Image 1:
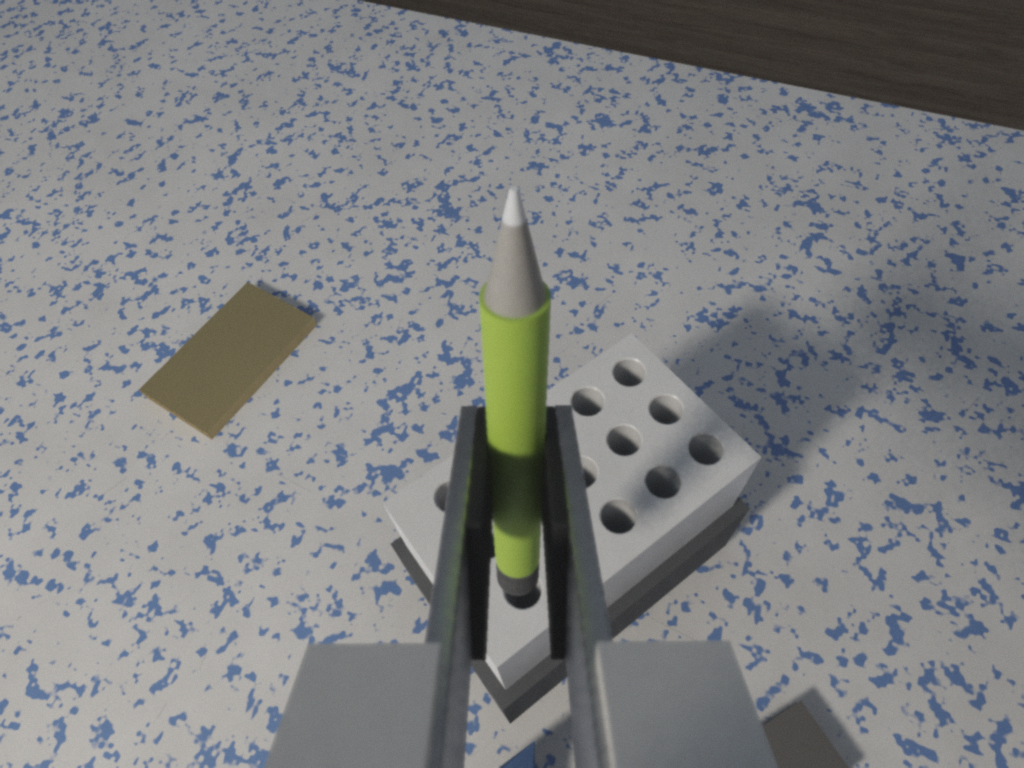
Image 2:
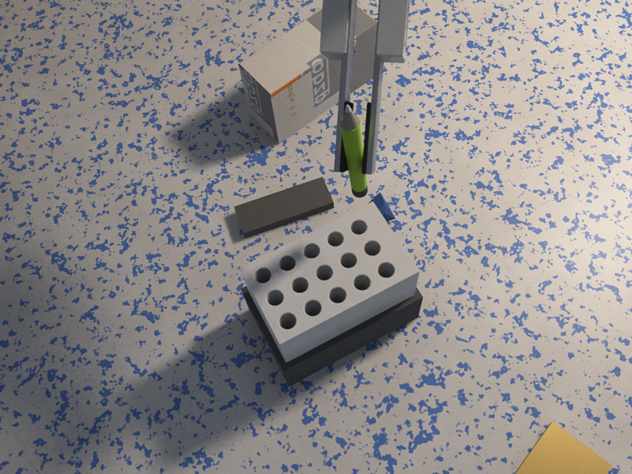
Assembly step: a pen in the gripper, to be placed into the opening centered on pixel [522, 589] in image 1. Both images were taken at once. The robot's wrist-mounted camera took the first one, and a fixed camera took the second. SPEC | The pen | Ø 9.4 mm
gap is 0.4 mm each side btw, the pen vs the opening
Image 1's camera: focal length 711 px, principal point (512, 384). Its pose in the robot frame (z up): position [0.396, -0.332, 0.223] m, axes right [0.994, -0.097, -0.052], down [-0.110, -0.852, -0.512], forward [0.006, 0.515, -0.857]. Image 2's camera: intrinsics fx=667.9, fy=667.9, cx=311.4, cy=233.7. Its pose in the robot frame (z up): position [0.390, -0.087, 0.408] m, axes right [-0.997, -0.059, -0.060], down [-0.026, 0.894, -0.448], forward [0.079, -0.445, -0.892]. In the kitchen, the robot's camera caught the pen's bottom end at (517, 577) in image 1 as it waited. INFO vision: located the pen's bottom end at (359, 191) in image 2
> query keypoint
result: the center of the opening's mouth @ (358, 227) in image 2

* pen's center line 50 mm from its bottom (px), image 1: (516, 451)
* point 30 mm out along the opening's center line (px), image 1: (518, 555)
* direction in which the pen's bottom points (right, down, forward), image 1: [0.01, 0.64, 0.77]
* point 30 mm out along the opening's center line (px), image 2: (358, 204)
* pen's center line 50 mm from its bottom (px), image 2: (354, 155)
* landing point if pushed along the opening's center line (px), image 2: (359, 218)
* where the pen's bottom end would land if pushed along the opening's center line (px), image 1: (523, 613)
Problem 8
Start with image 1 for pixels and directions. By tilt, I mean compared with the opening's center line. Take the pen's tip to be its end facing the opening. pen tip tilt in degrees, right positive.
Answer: -2
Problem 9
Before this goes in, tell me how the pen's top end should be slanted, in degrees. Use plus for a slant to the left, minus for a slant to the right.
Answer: +2°
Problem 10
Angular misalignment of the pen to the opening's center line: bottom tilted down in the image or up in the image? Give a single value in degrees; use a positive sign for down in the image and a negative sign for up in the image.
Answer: 9
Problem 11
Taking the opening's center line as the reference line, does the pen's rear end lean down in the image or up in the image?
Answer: up
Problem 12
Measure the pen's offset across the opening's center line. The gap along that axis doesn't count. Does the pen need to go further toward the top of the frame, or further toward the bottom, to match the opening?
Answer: Further toward the top
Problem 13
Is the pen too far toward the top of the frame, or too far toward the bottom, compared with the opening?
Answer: Too far toward the bottom
